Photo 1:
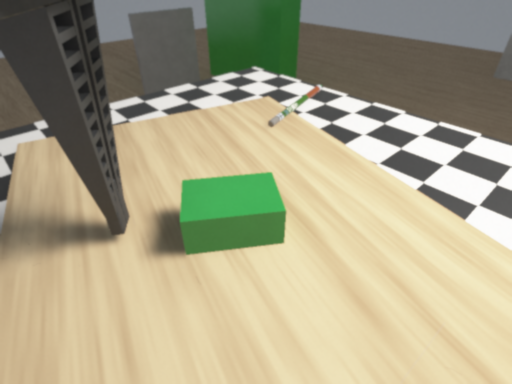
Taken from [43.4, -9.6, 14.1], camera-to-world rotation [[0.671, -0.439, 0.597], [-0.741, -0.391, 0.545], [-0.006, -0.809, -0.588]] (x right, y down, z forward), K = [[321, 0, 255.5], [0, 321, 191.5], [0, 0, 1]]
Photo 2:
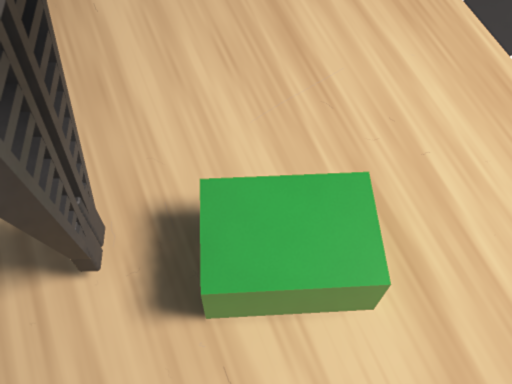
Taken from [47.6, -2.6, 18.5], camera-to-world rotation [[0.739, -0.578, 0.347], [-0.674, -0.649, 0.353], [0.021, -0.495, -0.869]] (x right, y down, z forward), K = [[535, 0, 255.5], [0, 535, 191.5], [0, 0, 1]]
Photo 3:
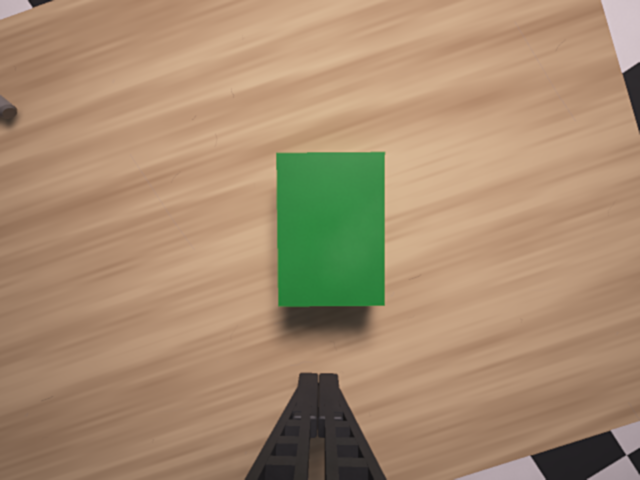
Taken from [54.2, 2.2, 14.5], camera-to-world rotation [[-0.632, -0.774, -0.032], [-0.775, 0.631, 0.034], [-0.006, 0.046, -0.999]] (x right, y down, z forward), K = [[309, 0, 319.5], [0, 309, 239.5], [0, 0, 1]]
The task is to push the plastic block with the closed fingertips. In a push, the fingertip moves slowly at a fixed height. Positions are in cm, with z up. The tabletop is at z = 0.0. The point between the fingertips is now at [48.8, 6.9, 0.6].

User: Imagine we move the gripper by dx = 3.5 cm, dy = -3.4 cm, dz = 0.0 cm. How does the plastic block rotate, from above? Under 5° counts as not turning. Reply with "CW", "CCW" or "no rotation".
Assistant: no rotation

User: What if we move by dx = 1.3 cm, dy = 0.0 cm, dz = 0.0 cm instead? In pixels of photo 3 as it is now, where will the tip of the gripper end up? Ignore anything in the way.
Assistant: [301, 360]
